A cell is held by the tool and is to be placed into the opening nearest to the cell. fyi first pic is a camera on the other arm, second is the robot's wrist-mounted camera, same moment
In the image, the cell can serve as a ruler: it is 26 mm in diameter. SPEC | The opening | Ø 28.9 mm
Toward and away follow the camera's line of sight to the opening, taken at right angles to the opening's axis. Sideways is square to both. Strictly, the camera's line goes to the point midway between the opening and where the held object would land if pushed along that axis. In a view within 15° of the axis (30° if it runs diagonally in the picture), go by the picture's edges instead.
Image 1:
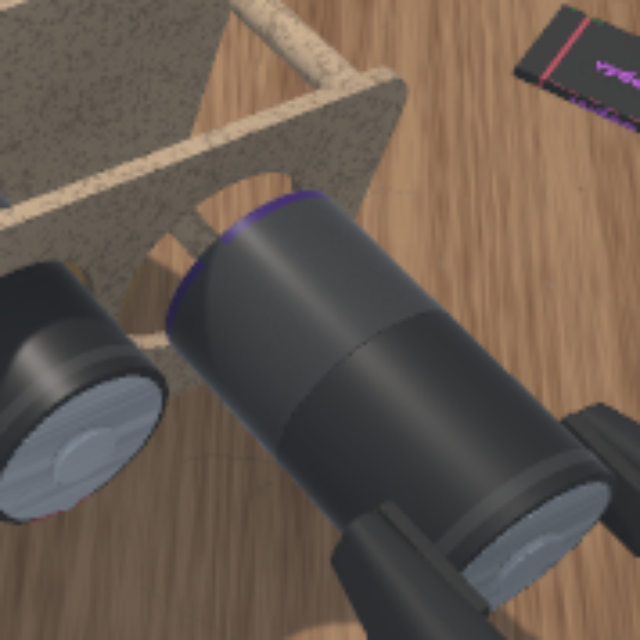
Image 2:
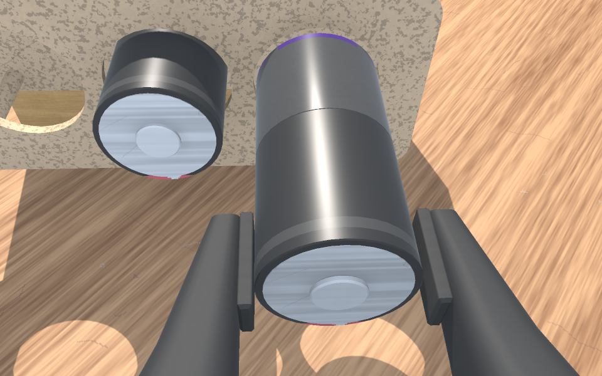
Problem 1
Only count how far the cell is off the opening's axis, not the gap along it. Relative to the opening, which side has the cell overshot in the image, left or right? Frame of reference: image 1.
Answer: Right
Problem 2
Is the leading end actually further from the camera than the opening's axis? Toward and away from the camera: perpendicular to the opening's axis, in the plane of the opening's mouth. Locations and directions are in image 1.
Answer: No
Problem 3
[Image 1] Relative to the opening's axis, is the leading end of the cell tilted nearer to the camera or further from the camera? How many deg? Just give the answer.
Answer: 0 degrees
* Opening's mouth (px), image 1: (211, 263)
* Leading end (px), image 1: (248, 271)
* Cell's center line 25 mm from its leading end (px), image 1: (378, 406)
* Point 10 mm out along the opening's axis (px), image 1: (259, 314)
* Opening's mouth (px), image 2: (316, 83)
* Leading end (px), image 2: (316, 84)
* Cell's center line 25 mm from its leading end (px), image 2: (325, 169)
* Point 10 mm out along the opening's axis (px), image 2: (319, 112)
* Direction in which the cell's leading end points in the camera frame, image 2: [-0.05, -0.76, 0.65]
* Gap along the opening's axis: 6.3 mm
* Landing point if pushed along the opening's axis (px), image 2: (314, 66)
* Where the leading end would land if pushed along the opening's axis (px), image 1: (217, 239)
